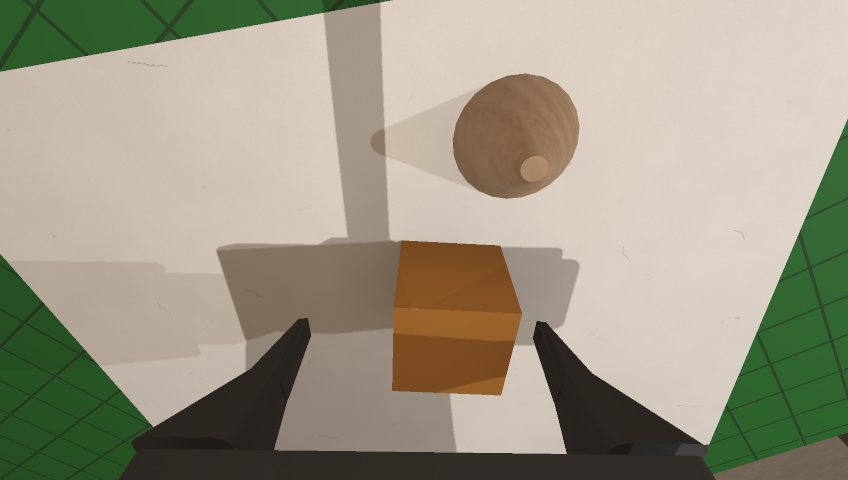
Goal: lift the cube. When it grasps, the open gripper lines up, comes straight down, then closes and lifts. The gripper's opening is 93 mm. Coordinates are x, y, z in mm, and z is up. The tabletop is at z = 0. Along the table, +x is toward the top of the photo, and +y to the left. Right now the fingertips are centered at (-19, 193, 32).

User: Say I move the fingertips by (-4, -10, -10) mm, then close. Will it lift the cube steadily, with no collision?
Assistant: Yes.
